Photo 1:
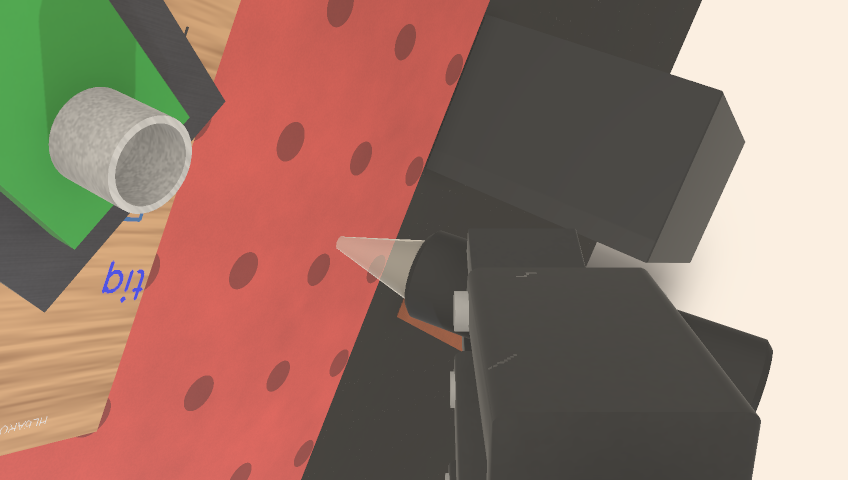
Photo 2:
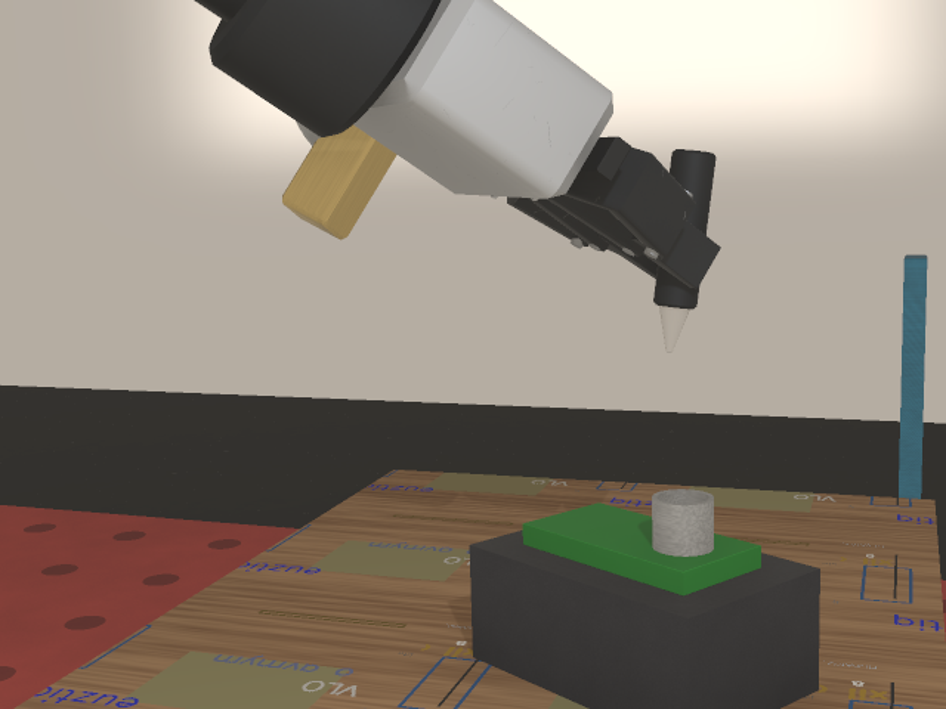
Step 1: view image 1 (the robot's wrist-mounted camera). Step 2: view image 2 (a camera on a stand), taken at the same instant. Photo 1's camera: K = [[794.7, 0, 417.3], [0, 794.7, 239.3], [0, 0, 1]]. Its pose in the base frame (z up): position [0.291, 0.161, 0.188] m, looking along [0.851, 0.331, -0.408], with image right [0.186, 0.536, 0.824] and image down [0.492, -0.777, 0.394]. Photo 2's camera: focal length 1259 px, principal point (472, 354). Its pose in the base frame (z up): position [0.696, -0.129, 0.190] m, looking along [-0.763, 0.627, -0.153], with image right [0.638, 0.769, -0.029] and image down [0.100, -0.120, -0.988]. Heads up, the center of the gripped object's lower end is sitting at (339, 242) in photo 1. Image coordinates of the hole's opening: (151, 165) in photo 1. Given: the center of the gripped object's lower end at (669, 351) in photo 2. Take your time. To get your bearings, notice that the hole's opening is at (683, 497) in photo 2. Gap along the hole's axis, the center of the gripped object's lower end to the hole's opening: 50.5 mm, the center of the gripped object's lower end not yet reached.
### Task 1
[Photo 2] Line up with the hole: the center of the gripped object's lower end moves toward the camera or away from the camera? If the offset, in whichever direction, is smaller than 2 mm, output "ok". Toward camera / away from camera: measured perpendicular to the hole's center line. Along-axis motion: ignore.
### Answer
Toward
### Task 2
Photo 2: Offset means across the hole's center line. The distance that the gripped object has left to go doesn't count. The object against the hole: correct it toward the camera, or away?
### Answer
toward the camera
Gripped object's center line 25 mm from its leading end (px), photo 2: (678, 280)
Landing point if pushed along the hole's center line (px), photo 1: (138, 141)
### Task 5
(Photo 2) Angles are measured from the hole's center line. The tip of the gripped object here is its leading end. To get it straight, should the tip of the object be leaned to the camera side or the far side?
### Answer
Lean it 4° to the far side.
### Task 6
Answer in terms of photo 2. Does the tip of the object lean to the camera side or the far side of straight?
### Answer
It leans to the camera side, by 4°.
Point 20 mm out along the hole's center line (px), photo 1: (222, 202)
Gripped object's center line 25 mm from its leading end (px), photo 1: (473, 290)
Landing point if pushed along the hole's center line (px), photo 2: (669, 492)
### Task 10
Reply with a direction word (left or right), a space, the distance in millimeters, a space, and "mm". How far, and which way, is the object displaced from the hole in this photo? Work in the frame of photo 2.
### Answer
left 5 mm
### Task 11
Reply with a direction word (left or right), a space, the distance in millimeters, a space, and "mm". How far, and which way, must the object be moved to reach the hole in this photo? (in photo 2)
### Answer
right 5 mm
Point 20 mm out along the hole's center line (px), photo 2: (682, 441)
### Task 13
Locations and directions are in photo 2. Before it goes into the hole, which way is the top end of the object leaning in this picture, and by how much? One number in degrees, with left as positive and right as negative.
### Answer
-7°
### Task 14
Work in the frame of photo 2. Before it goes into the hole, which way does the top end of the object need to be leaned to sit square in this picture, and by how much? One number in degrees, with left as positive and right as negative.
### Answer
7°
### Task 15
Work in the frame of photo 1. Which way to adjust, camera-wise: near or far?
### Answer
Far.
